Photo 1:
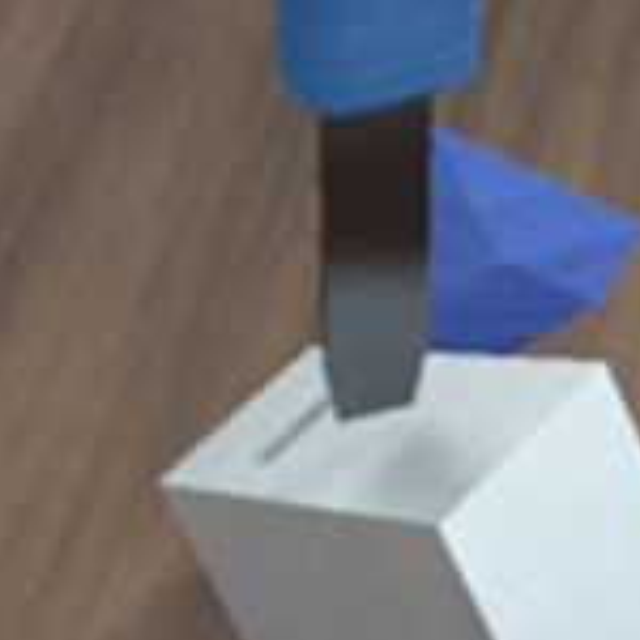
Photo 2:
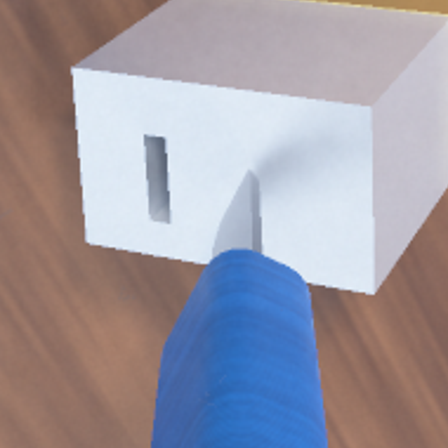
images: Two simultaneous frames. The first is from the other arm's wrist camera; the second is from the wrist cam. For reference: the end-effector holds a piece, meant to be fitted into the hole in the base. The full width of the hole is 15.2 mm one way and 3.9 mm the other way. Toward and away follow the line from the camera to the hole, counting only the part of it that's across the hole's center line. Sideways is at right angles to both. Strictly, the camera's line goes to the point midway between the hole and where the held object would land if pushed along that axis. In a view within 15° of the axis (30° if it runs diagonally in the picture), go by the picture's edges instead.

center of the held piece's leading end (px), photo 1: (375, 412)
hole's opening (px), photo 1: (297, 428)
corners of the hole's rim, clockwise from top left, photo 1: (249, 462), (325, 394), (345, 395), (269, 465)
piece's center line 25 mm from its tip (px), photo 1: (375, 241)
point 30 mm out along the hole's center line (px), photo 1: (196, 230)
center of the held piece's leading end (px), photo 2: (235, 197)
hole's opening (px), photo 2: (157, 179)
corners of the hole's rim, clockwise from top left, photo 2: (143, 134), (165, 137), (171, 224), (149, 220)
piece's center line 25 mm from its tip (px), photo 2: (235, 259)
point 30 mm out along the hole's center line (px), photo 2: (60, 268)
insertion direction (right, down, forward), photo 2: [0.37, -0.31, 0.87]
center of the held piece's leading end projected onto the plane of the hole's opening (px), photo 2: (244, 188)
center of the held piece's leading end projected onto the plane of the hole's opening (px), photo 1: (385, 433)
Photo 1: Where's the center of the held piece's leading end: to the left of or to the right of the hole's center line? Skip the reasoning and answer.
right
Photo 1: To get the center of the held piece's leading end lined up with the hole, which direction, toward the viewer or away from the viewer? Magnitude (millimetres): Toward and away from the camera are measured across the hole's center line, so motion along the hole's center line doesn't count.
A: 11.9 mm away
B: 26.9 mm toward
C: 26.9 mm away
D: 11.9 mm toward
A
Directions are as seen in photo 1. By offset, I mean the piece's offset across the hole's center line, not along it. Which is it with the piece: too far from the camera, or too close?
Too close to the camera, 11.9 mm.
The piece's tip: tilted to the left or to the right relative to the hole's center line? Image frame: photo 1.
left
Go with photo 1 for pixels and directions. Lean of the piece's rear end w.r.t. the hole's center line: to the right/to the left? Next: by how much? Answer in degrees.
right, 20°
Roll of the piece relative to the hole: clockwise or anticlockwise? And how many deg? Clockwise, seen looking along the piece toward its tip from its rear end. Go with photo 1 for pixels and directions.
clockwise, 28°
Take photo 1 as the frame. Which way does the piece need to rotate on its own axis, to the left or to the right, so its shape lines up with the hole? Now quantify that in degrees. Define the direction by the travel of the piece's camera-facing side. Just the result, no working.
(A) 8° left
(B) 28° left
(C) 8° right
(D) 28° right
D
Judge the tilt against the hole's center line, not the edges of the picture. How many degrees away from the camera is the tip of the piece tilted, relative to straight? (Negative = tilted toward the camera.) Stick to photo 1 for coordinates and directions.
17°
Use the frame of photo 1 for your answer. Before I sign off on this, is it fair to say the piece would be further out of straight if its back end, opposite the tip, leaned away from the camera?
No
